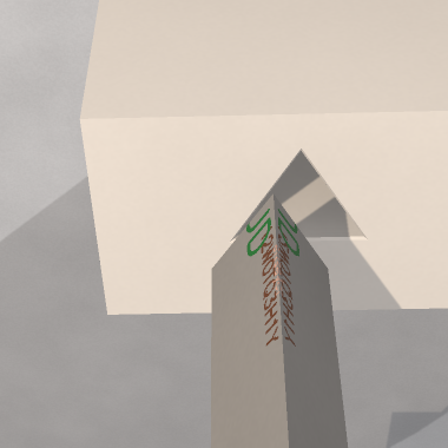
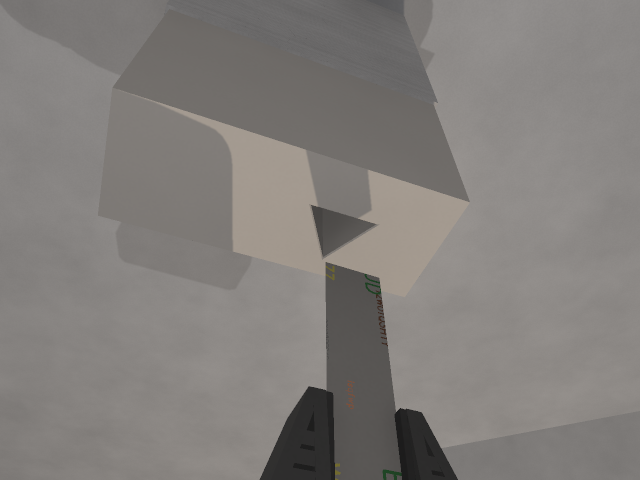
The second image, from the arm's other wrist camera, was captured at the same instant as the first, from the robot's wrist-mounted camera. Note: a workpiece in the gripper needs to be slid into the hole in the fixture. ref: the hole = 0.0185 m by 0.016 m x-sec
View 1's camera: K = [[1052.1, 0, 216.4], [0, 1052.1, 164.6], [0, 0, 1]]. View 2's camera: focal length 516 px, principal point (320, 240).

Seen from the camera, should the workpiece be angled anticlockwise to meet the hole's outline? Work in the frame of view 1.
Yes

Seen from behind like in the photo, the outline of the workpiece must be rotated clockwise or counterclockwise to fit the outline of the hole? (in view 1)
counterclockwise

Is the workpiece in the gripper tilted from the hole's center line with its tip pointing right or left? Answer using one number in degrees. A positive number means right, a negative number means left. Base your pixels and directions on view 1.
0

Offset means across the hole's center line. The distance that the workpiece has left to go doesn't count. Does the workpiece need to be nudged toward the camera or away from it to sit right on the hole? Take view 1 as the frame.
Away from it

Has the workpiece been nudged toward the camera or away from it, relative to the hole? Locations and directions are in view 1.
Toward it
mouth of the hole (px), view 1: (299, 211)
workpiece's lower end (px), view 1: (271, 244)
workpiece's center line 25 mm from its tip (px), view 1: (280, 407)
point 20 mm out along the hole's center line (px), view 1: (309, 321)
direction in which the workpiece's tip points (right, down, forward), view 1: [0.00, -0.65, 0.76]
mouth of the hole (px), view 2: (336, 230)
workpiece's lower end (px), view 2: (345, 281)
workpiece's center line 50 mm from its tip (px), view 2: (356, 473)
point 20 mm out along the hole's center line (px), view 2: (338, 283)
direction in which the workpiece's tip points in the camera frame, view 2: [0.00, -0.65, 0.76]
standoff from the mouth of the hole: 12.2 mm
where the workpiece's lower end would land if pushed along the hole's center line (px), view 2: (344, 249)
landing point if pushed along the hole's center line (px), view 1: (267, 181)

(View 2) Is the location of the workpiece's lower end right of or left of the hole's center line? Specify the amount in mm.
right, 1.8 mm

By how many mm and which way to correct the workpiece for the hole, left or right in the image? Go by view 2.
1.8 mm left
